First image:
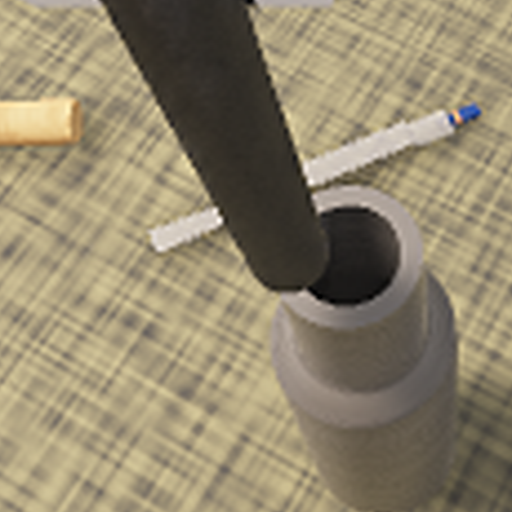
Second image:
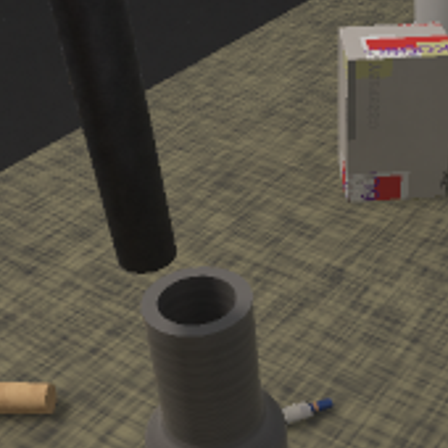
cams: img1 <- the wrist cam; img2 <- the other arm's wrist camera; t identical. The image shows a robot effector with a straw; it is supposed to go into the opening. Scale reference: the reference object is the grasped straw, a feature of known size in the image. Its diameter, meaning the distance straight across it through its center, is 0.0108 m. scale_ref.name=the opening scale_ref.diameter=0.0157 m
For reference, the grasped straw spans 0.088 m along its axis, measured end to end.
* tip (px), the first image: (289,254)
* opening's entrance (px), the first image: (347,254)
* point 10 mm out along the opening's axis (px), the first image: (342,229)
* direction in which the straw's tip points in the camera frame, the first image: [0.00, 0.47, 0.88]
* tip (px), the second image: (147,254)
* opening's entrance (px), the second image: (197,299)
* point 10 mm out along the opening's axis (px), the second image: (191,258)
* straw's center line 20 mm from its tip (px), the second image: (125,159)
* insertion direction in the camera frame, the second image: [0.02, 0.77, 0.64]
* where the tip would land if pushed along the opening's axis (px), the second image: (158,316)
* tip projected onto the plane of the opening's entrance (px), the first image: (300,291)
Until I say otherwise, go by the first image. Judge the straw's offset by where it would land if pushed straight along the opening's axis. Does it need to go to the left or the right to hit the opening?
right
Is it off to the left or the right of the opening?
left
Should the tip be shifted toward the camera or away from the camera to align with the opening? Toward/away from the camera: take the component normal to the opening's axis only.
away
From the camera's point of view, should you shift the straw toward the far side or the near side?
The far side
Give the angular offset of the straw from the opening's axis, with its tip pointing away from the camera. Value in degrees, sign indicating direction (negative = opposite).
+3.3
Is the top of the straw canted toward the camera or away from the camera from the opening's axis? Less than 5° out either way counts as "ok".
ok
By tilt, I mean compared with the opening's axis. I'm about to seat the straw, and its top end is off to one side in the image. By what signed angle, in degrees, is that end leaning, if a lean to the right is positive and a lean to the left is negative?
-1.9°
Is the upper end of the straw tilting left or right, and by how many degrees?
Left, 1.9 degrees
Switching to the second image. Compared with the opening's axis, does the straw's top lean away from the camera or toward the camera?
toward
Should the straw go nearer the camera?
No
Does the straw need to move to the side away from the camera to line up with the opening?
Yes
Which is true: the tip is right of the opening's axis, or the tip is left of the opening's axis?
left
